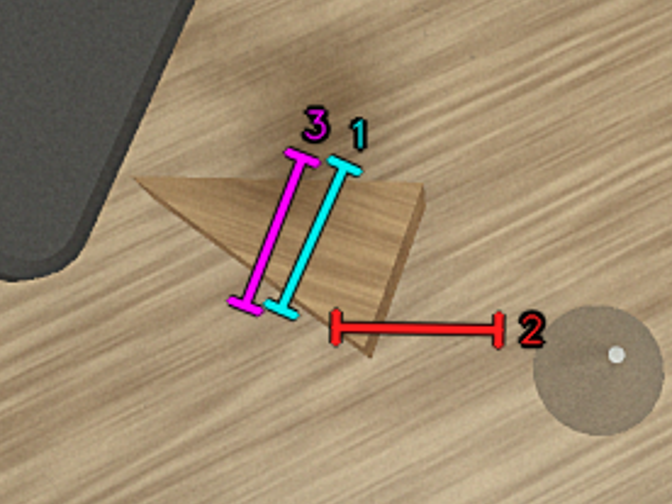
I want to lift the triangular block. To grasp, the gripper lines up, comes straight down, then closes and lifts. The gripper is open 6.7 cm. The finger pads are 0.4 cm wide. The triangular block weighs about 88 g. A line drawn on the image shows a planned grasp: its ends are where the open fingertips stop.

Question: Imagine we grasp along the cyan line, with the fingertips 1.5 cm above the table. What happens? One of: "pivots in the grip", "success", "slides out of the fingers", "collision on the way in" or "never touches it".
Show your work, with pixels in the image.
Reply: Open fingertips: (281, 309) and (344, 165)
Way in: clear.
The fingers overlap it by 2.2 cm from their tips.
Width at the pads: 4.7 cm
Once gripped, the pads press on it about 15° from head-on.
Weight: about 88 g
Center of mass: (311, 244), 0.2 cm horizontally from the middle of where it's gripped
The pads can hold that.
Answer: success
